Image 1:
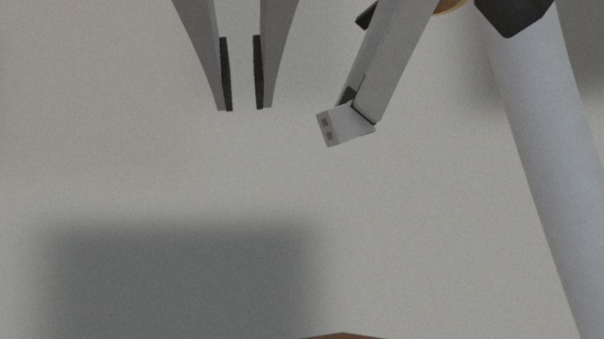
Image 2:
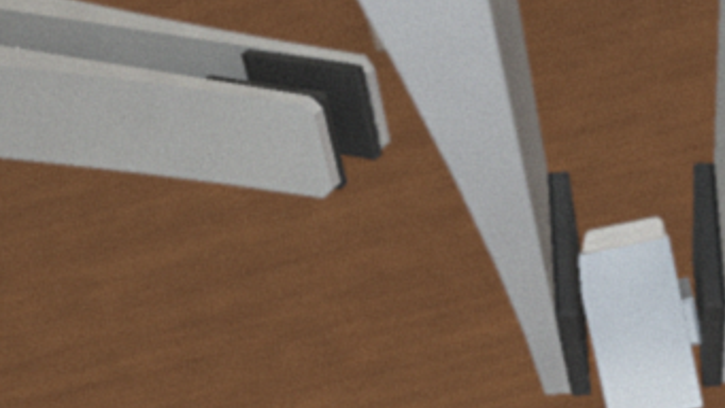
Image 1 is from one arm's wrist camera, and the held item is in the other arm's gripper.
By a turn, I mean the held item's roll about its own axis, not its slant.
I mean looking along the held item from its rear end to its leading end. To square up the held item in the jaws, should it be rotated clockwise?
Yes
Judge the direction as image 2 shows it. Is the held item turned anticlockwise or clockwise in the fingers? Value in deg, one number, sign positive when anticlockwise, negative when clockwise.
7.9
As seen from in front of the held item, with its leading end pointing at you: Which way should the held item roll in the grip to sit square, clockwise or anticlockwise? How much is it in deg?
Anticlockwise, 7.9°
